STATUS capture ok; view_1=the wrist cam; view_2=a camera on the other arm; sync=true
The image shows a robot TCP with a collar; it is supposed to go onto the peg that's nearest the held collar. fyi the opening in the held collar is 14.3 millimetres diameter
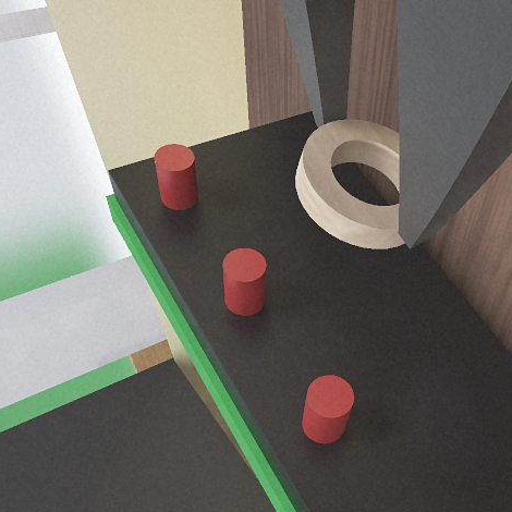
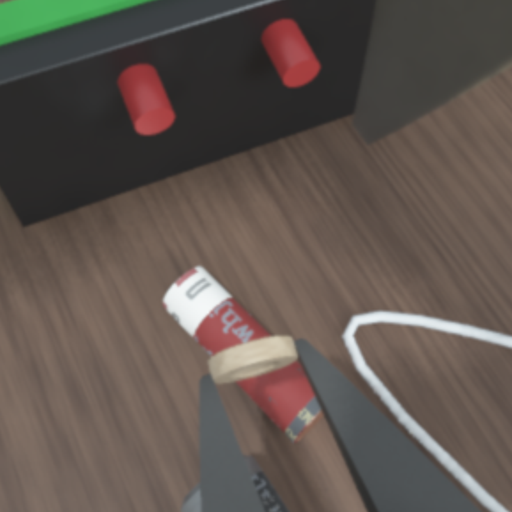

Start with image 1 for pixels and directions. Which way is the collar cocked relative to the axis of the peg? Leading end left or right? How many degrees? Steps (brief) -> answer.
Leading end at (362, 193)
10 mm back along its center line: (381, 152)
If it were straight, that would be at (371, 148)
The difference has a component of 10.4 px right
At about 6.32 px/mm, that's 10.4 / 6.32 = 1.6 mm
Its back end leans asin(1.6 / 10) = 9° that way, so its leading end points left
Answer: 9 degrees left
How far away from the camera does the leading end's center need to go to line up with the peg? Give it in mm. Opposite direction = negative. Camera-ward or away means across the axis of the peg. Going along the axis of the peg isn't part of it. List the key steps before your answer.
Image 1: leading end at (362, 193), peg at (330, 396)
Image 2: leading end at (250, 349), peg at (154, 121)
Let g be the gap along the axis, d the offset away from image 1's camera, and s the offset to the right in image 1
s ≈ -3.1 mm
In image 1 it looks 34.8 mm out along the axis: 0.45 g + 0.89 d + 0.02 s = 34.8
In image 2 it looks 66.3 mm out along the axis: 0.83 g + 0.43 d + 0.37 s = 66.3
Solving: g = 82.6 mm, d = -2.6 mm
Answer: 2.6
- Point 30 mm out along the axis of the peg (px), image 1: (343, 342)
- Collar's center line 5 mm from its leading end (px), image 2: (254, 367)
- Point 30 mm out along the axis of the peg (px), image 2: (185, 195)
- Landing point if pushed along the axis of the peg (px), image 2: (154, 114)
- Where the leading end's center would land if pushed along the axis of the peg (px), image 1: (318, 401)
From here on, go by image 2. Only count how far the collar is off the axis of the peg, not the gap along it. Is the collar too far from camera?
No
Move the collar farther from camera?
Yes
